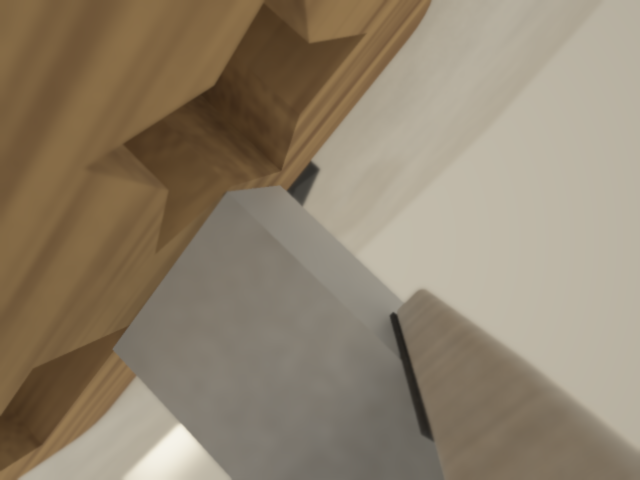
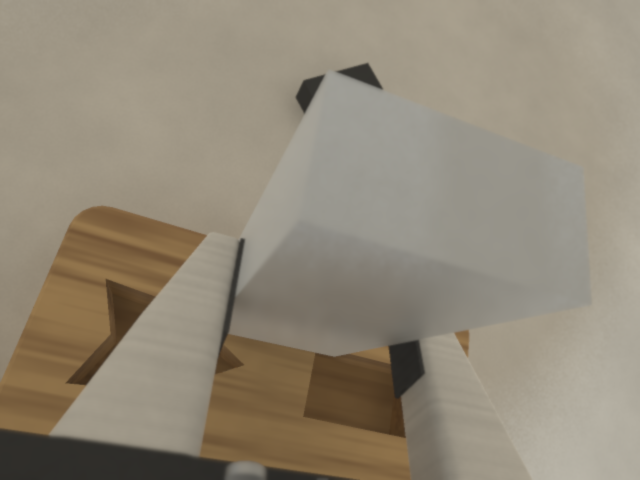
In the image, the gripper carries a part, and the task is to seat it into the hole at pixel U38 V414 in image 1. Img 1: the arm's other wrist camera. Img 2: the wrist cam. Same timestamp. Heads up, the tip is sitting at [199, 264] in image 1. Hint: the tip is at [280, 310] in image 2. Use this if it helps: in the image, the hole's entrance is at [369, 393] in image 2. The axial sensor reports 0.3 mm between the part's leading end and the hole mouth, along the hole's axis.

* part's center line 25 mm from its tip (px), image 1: [287, 354]
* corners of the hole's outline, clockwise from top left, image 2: [316, 345], [428, 373], [421, 441], [303, 416]
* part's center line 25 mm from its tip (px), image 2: [302, 295]
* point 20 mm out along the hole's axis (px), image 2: [399, 394]
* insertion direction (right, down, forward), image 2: [-0.33, 0.30, 0.90]
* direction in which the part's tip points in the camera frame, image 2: [-0.32, 0.30, 0.90]
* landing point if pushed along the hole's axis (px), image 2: [280, 310]
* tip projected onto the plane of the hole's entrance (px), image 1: [198, 263]

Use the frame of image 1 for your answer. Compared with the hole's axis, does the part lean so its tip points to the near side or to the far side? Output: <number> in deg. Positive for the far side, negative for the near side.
0.0

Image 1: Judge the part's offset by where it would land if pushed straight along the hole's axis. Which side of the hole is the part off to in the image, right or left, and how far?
Right, 38.3 mm

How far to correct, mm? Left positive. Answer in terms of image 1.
38.3 mm

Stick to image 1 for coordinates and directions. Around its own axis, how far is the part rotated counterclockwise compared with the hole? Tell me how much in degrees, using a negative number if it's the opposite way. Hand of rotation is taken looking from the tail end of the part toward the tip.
1.6

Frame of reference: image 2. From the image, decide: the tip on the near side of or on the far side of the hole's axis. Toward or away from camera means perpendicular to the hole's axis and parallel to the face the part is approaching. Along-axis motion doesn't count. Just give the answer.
near side
